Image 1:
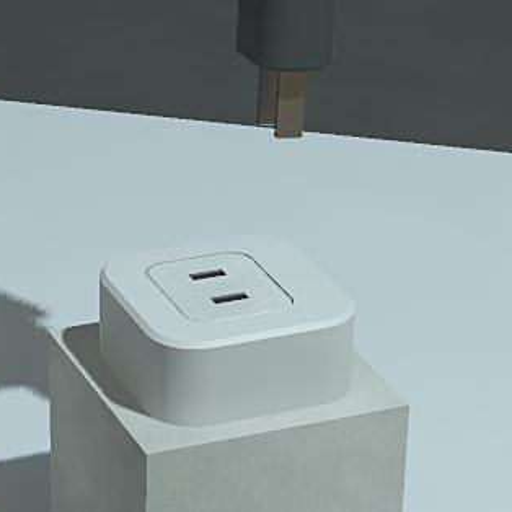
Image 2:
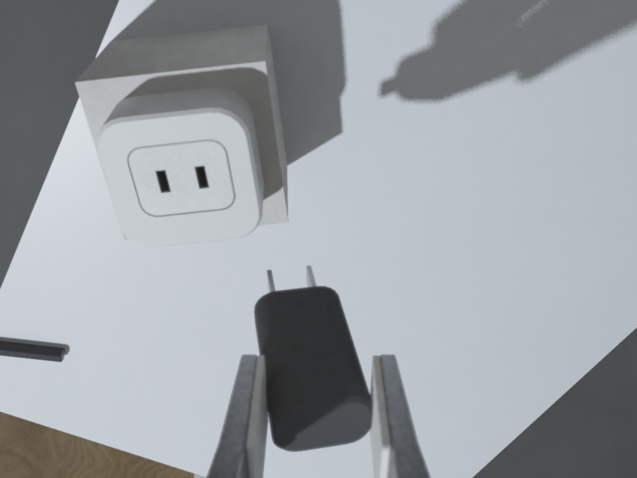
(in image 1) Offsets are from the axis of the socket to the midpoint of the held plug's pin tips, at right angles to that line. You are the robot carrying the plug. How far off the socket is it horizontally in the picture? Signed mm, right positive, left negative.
+12.7 mm
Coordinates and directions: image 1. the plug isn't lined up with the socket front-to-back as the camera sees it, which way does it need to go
forward, toward the camera
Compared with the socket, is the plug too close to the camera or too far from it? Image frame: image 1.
Too far
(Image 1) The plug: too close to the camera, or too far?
Too far
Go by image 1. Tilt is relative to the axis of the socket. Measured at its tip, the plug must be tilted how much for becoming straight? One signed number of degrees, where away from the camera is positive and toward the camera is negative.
+8°
